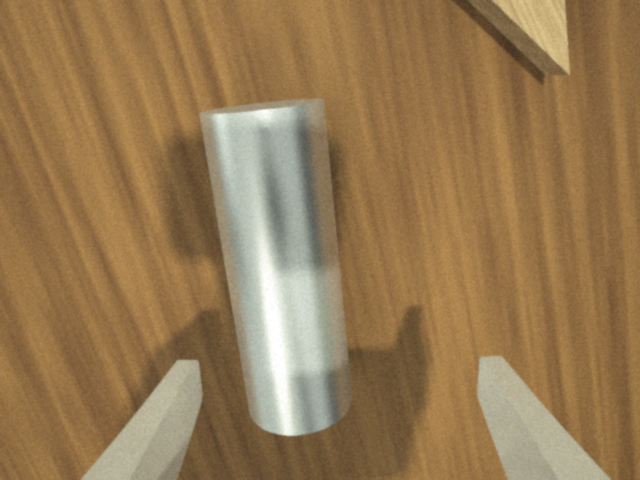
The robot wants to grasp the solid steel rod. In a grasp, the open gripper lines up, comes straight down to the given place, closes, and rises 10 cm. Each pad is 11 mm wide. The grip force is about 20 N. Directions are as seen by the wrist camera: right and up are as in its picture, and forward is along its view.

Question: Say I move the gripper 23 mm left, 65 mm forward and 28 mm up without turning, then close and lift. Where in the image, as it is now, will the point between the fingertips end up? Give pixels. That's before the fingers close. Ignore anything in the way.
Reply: (271, 255)

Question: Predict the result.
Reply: It's held firmly, and lifts cleanly.

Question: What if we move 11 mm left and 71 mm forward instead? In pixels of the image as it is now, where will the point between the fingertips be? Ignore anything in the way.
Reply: (303, 327)

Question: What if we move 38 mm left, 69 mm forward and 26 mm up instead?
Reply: (230, 260)

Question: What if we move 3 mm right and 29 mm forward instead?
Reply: (344, 351)

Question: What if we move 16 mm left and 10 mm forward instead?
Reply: (274, 367)

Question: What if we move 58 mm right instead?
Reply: (573, 376)

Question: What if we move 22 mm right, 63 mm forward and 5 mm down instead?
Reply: (392, 346)

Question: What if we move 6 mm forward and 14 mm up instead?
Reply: (337, 314)

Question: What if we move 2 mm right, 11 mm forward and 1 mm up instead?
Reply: (346, 362)
